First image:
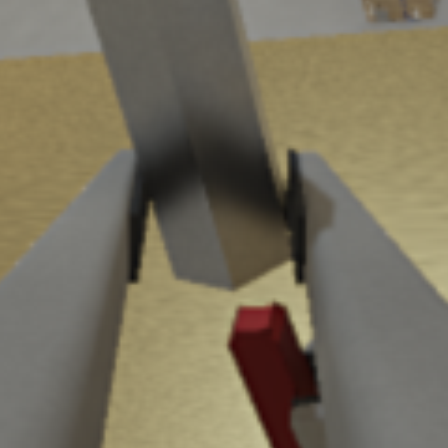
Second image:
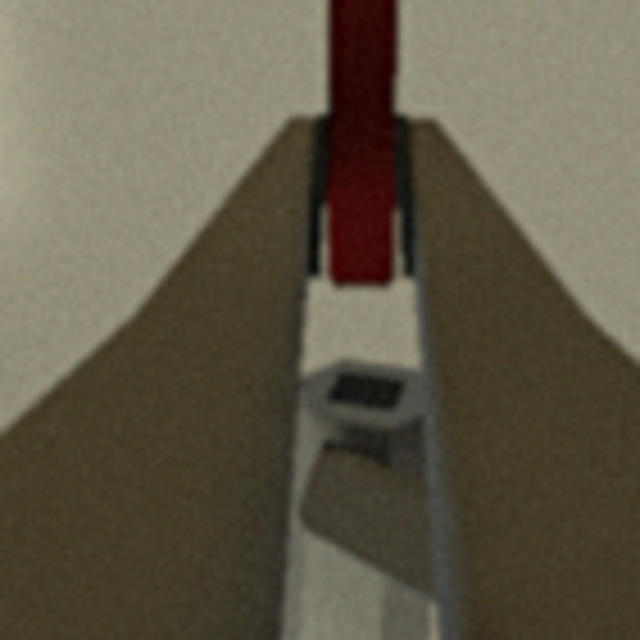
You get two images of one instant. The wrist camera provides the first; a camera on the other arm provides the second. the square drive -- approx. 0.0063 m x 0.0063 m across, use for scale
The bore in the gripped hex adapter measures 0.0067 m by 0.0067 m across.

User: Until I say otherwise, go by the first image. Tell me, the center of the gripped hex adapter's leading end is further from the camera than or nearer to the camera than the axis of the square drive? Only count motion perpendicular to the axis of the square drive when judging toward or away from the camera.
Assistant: nearer

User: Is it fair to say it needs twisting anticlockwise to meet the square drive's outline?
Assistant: No

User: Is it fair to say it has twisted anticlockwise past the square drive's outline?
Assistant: Yes

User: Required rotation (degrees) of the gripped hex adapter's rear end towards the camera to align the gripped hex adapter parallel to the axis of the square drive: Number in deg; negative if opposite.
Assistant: 1

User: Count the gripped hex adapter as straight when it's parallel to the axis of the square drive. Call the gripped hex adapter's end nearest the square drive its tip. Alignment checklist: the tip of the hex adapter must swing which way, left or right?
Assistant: right

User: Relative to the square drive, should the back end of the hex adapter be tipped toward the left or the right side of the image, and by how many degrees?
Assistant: Toward the left side, 5 degrees
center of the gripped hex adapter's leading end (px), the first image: x=234, y=249
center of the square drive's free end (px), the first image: x=253, y=317
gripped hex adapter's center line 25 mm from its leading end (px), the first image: x=180, y=55
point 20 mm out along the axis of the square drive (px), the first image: x=200, y=184
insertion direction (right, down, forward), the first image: [0.30, 0.81, 0.50]
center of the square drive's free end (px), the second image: x=361, y=278
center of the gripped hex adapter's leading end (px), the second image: x=366, y=390
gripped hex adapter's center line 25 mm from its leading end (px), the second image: x=353, y=627
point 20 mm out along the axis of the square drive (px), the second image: x=360, y=467
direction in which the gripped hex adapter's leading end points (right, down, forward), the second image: [0.05, -0.98, -0.19]
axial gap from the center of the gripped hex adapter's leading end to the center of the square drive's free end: 11.1 mm
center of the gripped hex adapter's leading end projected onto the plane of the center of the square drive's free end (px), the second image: x=367, y=284
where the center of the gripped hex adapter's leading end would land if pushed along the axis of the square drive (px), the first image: x=263, y=320

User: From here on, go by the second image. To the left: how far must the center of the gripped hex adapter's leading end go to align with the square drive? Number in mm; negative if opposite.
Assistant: 0.5
